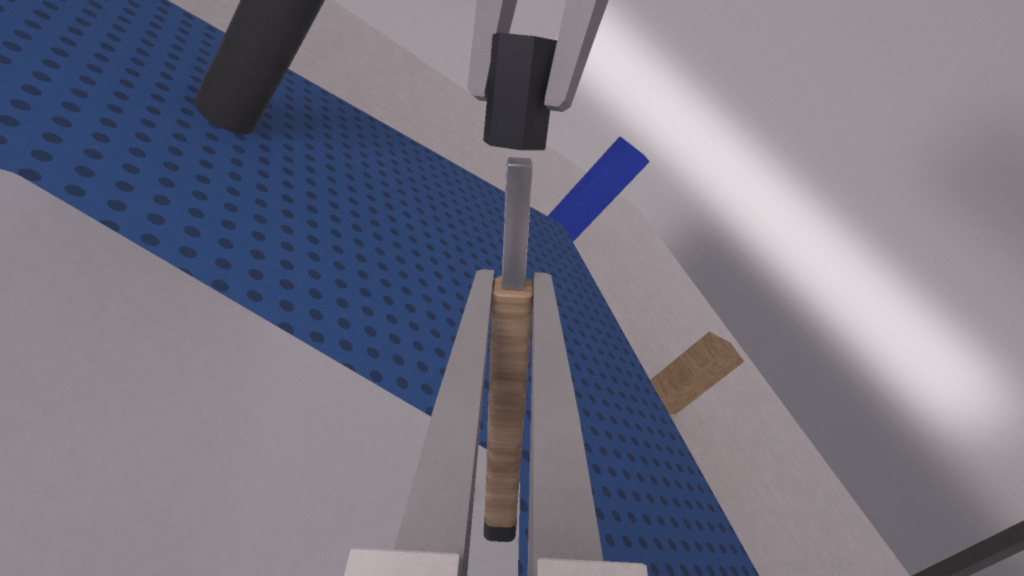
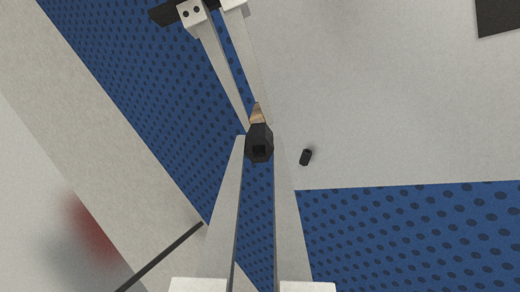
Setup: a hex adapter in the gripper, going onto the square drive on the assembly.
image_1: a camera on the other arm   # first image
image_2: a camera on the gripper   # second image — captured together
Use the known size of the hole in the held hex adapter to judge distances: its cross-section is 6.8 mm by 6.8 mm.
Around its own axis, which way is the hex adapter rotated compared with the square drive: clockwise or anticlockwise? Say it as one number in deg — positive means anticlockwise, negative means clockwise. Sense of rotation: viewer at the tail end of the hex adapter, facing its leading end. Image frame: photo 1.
-16

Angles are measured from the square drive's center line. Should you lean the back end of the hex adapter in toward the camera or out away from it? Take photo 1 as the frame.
toward

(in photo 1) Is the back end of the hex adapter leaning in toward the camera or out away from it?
away
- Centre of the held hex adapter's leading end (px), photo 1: [513, 146]
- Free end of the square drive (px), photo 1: [520, 160]
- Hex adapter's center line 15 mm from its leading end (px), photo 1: [520, 80]
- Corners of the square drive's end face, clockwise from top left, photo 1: [507, 156], [532, 157], [533, 165], [506, 164]
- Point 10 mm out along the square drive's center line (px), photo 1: [522, 119]
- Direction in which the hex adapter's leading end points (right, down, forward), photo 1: [-0.11, 0.93, 0.35]
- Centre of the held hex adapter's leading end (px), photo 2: [259, 133]
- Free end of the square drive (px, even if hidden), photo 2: [256, 132]
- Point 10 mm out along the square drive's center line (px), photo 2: [256, 136]
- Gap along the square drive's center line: 3 mm
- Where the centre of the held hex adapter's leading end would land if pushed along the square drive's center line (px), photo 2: [259, 132]
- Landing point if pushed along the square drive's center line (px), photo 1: [513, 160]
